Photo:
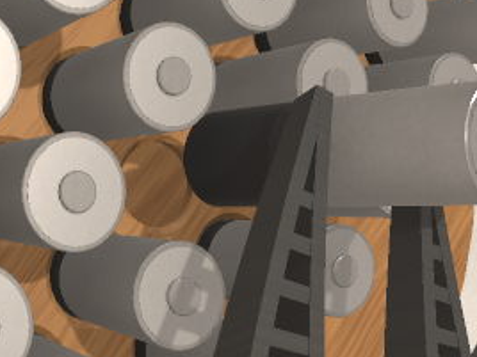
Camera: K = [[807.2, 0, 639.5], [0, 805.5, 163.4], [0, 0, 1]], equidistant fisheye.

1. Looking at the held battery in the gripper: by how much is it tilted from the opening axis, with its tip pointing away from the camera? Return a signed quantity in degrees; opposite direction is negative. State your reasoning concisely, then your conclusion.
If it were straight, the held battery would be seen about 31° from end-on
It's seen about 38° from end-on
Its back end leans 38 - 31 = 7° farther from the camera, so its tip points closer to the camera
So: -7
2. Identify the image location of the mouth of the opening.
[160, 184]
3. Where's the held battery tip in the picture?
[219, 159]
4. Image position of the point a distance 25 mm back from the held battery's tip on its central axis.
[307, 153]
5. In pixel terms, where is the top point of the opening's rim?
[158, 140]
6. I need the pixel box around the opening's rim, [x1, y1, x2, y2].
[122, 140, 195, 227]
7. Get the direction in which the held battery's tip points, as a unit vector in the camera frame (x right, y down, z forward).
[-0.93, 0.04, 0.37]
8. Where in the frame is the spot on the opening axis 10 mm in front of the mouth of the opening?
[180, 183]
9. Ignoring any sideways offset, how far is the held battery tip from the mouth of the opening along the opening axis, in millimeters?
26.2 mm
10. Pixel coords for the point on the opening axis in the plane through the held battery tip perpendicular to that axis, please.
[219, 183]
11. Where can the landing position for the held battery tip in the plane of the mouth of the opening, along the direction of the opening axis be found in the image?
[159, 163]
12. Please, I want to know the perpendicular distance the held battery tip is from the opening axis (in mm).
4.5
